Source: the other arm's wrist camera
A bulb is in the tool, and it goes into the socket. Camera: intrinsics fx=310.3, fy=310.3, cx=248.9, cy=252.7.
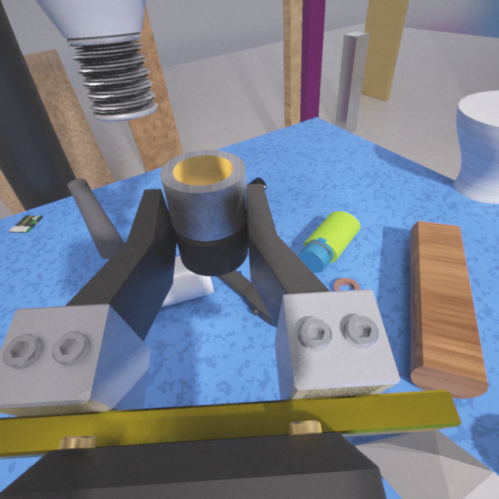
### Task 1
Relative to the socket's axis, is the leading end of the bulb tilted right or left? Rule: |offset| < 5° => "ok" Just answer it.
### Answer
ok

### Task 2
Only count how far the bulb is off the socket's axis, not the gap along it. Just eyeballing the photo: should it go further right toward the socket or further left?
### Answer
It should go further right.

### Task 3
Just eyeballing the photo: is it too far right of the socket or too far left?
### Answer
It's too far left.

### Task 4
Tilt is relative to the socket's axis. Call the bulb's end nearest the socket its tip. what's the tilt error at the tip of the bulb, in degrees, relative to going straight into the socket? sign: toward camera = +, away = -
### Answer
+6.1°

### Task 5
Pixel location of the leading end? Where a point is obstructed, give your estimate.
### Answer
(126, 112)

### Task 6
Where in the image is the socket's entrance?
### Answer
(203, 169)

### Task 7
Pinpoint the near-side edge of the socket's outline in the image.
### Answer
(208, 184)

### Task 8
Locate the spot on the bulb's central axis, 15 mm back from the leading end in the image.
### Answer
(102, 27)

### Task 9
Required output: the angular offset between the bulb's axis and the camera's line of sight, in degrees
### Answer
77.8°

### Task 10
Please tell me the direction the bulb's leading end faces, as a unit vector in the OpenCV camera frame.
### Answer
[0.06, 0.78, 0.62]

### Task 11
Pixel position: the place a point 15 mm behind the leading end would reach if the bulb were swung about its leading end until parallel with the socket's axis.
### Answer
(102, 28)

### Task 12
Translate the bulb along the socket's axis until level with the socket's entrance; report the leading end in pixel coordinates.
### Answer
(144, 176)

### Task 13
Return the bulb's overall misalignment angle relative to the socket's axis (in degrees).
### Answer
6.1°
